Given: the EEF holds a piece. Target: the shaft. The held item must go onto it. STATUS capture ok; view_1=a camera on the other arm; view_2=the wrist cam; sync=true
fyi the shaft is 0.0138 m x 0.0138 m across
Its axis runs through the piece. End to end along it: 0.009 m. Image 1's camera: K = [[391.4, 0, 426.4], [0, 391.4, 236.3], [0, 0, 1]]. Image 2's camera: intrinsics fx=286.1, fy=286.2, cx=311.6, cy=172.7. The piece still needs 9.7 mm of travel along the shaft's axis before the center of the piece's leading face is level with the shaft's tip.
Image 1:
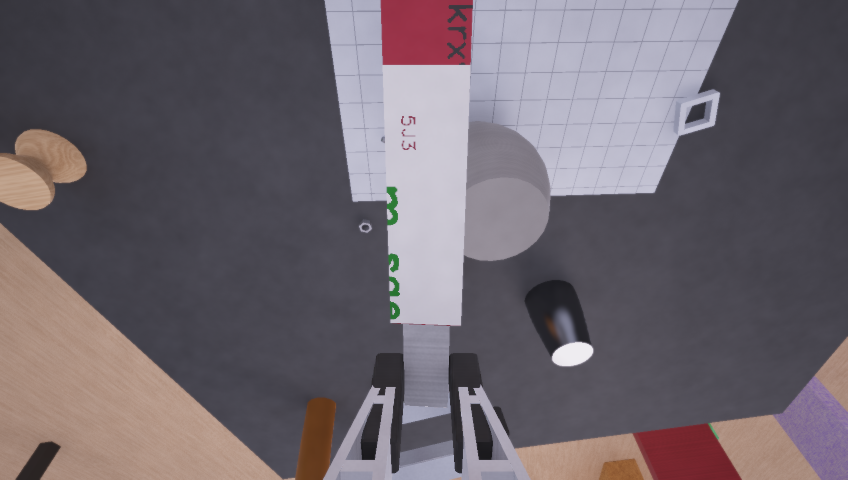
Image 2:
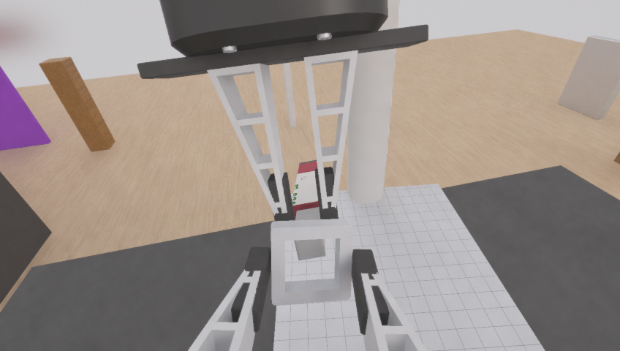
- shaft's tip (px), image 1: (427, 394)
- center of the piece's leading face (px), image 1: (428, 419)
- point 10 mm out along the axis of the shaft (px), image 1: (427, 417)
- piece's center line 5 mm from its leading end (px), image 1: (430, 431)
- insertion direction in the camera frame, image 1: [0.00, -0.94, -0.33]
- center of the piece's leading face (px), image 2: (309, 256)
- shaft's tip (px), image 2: (309, 247)
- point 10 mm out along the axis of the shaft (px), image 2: (309, 259)
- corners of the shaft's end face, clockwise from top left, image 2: (295, 238), (319, 234), (323, 255), (300, 259)
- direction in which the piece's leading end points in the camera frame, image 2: [-0.14, -0.17, 0.98]
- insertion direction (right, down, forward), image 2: [0.01, -0.27, 0.96]
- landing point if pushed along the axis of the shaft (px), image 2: (310, 245)
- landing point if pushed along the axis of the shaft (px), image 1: (428, 396)
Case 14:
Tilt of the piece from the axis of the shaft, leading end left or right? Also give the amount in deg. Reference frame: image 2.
left, 8 degrees
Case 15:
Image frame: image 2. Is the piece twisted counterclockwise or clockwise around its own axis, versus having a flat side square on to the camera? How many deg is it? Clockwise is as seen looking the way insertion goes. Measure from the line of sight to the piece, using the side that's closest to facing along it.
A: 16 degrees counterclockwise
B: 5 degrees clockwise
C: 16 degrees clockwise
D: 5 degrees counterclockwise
C
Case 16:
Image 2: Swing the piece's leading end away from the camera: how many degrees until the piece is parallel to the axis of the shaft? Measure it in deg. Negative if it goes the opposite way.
-7
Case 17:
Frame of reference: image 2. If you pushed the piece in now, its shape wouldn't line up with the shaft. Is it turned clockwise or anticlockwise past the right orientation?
It's turned clockwise past it.
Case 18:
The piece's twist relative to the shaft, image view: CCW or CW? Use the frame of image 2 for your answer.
CW
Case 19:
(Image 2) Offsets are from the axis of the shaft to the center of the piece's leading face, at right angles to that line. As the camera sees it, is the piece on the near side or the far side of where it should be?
the near side
